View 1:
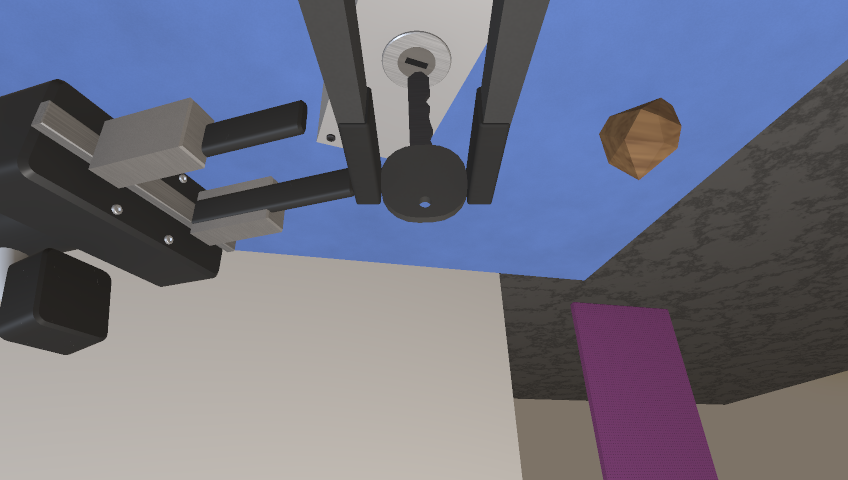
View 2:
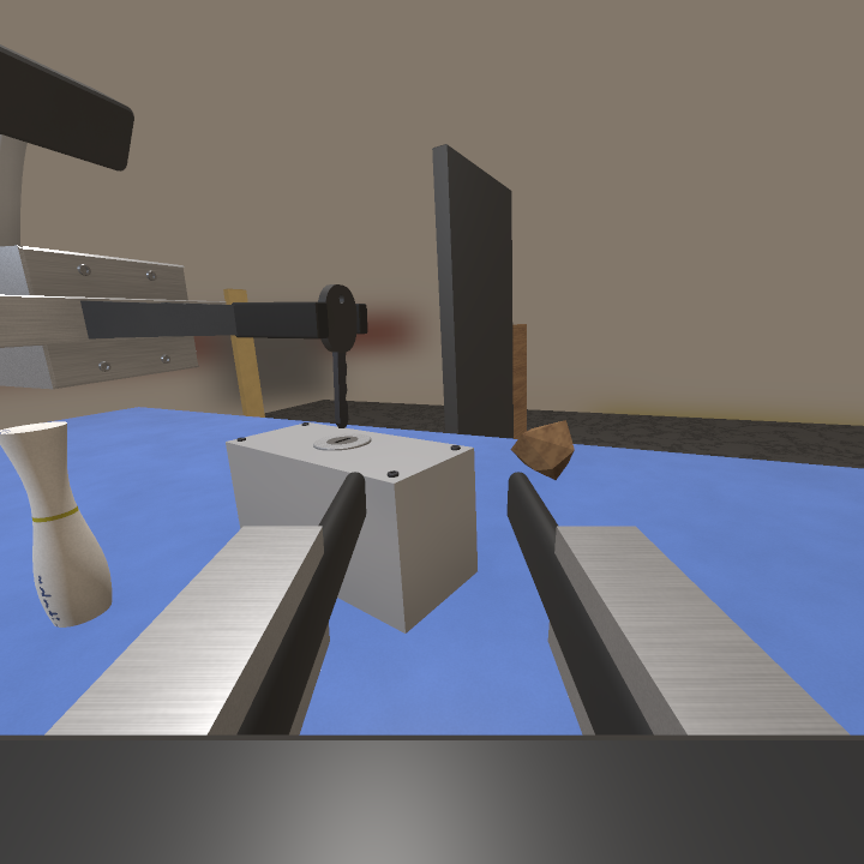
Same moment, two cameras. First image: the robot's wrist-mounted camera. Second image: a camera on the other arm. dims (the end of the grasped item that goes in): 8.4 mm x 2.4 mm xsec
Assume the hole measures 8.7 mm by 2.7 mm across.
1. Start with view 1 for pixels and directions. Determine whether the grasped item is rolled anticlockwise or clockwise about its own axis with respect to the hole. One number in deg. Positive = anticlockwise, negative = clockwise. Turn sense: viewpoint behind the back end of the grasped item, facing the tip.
21
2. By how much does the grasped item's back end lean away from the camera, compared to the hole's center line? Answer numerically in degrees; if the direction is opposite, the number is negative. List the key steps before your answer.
If it were straight, the grasped item would be seen about 41° from end-on
It's seen about 45° from end-on
Its back end leans 45 - 41 = 4° further from the camera, so its tip points nearer to the camera
Answer: 4
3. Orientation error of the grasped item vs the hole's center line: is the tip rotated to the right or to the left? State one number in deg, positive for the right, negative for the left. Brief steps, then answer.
Tip at [418, 74]
50 mm back along its center line: [424, 188]
If it were straight, that would be at [421, 182]
The difference has a component of 2.9 px to the right
At about 3.12 px/mm, that's 2.9 / 3.12 = 0.9 mm
Its back end leans asin(0.9 / 50) = 1° that way, so its tip points to the left
Answer: -1
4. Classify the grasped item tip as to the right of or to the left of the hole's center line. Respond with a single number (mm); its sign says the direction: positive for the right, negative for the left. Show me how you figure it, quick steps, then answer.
Tip at [418, 74], hole at [416, 63]
Gap along the axis ≈ 5.7 mm
Pushed straight in, it lands at [418, 63]
Its miss has a component of 1.6 px to the right
Scale that way ≈ 2.66 px/mm
Offset = 1.6 / 2.66 = 0.6 mm
Answer: 0.6
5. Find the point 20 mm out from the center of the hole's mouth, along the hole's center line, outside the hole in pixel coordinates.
[417, 101]
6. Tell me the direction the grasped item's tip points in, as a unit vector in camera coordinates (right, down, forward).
[-0.04, -0.89, 0.45]
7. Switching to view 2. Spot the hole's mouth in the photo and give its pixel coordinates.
[342, 440]
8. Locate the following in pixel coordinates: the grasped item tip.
[342, 427]
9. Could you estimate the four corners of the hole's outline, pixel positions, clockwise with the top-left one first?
[333, 442], [347, 437], [351, 438], [337, 442]
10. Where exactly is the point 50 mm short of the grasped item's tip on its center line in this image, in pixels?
[338, 313]
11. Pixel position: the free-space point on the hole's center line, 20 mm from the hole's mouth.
[338, 397]
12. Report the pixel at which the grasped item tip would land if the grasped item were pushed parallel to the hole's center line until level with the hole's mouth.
[343, 440]
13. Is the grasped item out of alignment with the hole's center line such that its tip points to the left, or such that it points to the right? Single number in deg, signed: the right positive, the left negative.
-4
